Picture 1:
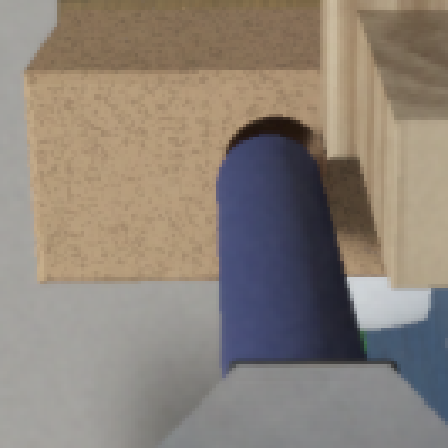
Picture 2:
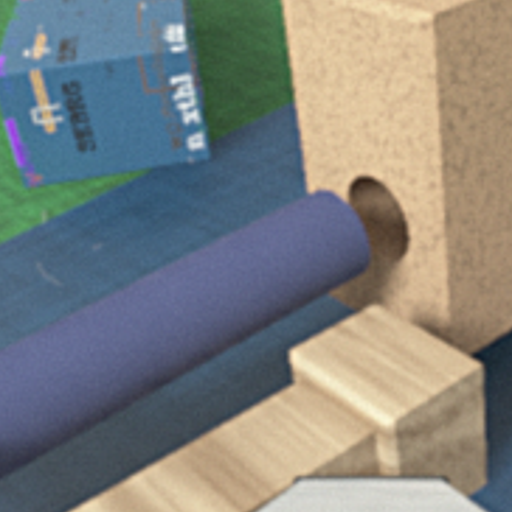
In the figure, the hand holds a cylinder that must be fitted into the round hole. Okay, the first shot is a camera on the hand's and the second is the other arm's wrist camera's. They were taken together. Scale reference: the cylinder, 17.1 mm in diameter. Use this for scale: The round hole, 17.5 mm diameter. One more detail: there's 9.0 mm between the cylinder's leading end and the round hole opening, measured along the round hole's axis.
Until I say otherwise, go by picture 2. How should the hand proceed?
Swing the cylinder's tail end 3 degrees to the near side, pivoting on its tip. Move the cylinder 1.0 mm toward the bottom of the picture and 0.6 mm to the far side. Then push it straight in.
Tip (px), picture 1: [268, 184]
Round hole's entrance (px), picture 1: [275, 164]
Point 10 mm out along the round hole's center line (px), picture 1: [276, 186]
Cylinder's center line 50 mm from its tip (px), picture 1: [291, 347]
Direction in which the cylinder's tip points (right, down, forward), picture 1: [-0.09, -0.32, 0.94]
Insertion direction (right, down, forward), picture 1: [-0.05, -0.29, 0.95]
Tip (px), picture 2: [339, 232]
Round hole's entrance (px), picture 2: [377, 219]
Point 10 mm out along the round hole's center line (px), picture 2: [336, 240]
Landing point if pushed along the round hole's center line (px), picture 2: [376, 213]
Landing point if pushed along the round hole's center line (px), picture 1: [268, 164]
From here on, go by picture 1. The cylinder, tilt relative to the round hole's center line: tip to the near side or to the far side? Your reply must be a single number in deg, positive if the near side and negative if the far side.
1
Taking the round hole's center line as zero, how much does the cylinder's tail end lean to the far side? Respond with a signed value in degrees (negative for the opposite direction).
1
